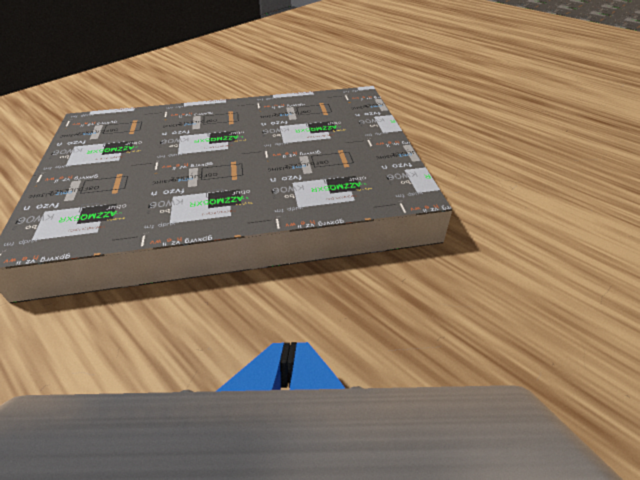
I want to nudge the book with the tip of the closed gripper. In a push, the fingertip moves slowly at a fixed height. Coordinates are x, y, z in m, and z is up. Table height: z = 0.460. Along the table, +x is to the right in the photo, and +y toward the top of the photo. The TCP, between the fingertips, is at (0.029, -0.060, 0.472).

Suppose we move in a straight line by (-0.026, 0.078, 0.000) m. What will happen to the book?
It slides along with almost no turn.
